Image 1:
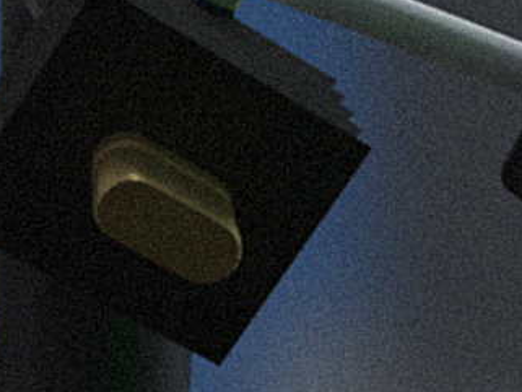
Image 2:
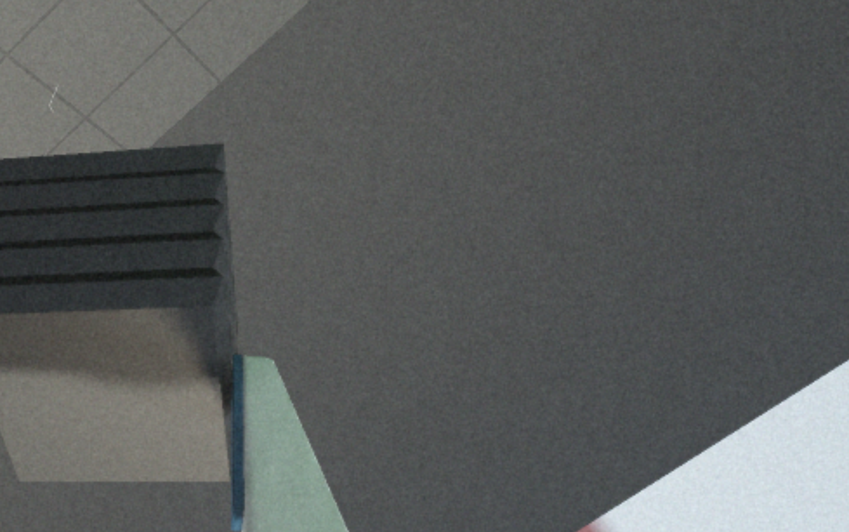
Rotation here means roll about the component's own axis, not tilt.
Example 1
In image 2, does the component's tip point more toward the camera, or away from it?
away

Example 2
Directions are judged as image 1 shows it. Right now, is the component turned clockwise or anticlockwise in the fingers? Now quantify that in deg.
clockwise, 7 degrees

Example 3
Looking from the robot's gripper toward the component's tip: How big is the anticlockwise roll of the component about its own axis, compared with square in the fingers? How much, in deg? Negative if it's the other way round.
+7

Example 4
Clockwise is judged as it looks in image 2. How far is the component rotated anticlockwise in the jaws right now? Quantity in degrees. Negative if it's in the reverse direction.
+7

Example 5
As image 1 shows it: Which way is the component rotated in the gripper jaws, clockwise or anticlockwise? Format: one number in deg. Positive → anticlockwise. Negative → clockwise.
-7
